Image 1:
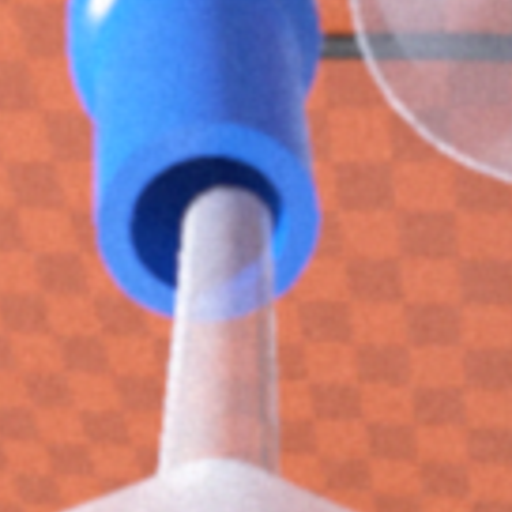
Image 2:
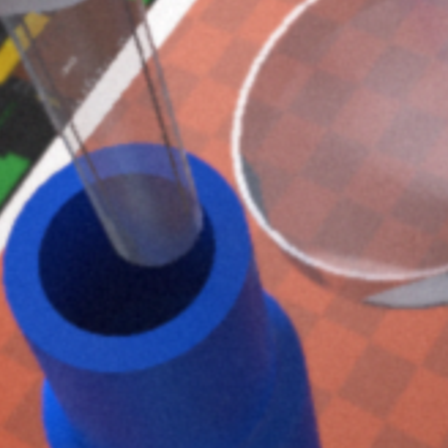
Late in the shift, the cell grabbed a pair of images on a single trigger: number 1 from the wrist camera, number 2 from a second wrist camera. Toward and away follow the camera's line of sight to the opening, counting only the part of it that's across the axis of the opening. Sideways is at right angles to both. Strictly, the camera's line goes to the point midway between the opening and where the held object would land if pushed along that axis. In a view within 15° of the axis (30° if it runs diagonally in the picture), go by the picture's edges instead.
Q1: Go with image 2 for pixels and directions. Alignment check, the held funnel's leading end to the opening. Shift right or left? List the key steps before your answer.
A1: Leading end at (156, 223), opening at (126, 252)
Gap along the axis ≈ 3.3 mm
Pushed straight in, it lands at (162, 243)
Its miss has a component of 36.8 px right
Scale that way ≈ 14.81 px/mm
Offset = 36.8 / 14.81 = 2.5 mm
=> Left
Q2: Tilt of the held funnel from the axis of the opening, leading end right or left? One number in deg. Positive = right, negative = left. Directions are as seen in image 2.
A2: +2
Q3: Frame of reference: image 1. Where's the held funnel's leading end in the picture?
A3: (228, 227)
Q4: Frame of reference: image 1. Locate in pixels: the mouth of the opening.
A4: (208, 227)
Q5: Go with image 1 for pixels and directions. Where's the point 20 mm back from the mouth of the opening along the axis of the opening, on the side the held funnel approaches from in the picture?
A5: (219, 392)
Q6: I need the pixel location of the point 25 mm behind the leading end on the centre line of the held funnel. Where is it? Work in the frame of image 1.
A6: (221, 445)
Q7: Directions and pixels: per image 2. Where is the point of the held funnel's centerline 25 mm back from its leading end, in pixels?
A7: (76, 15)
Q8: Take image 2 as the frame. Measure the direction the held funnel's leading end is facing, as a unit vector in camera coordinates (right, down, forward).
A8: [0.05, 0.63, 0.78]
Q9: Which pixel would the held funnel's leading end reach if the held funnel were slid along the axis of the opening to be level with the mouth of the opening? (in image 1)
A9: (226, 202)
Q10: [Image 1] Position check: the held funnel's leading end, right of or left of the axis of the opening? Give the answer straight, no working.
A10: Right
